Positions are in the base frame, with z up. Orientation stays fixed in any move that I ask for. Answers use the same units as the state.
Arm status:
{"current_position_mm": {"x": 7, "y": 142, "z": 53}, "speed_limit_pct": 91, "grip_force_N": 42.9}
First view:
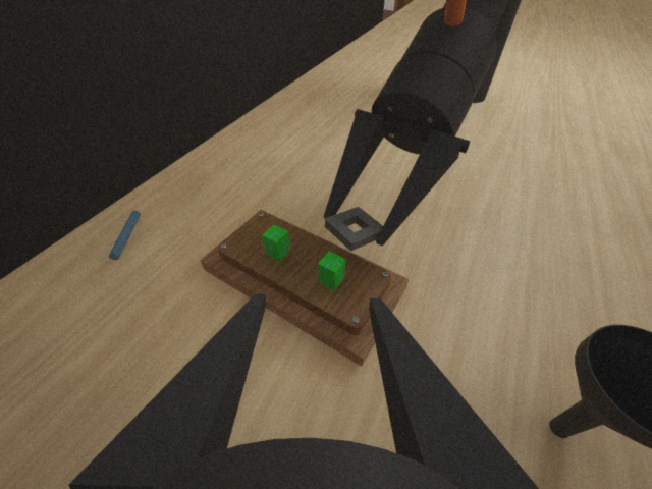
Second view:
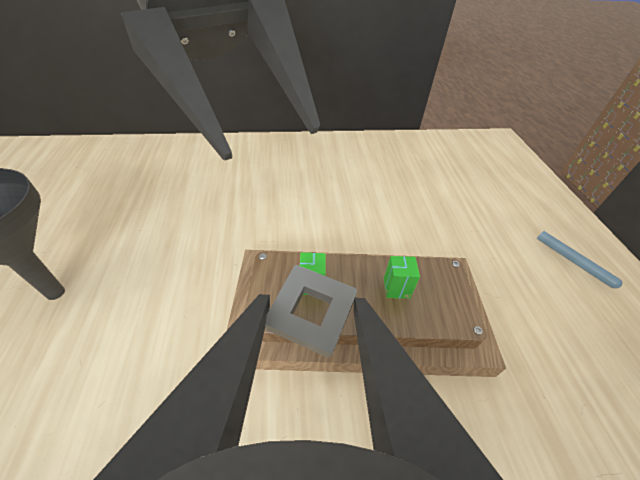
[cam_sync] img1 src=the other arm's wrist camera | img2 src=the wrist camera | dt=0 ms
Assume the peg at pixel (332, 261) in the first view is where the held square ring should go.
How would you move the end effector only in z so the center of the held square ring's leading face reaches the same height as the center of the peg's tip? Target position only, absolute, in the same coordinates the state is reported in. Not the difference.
{"x": 7, "y": 142, "z": 50}
